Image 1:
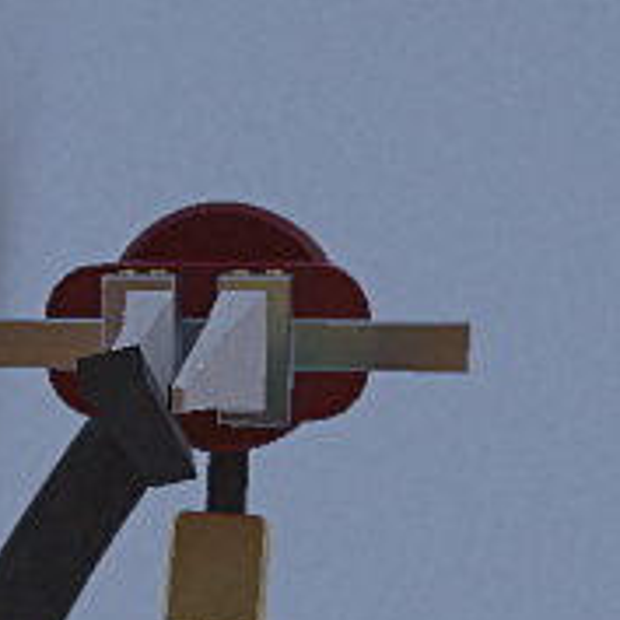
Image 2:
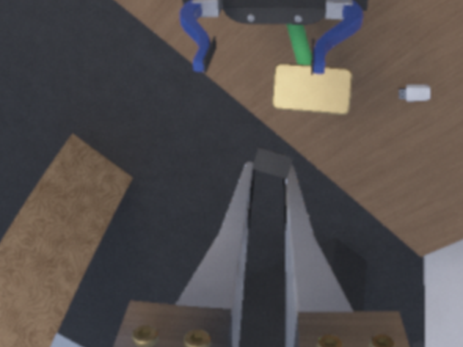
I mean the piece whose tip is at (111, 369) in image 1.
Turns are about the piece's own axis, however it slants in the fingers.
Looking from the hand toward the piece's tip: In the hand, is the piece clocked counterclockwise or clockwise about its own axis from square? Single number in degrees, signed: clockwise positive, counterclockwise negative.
14.1
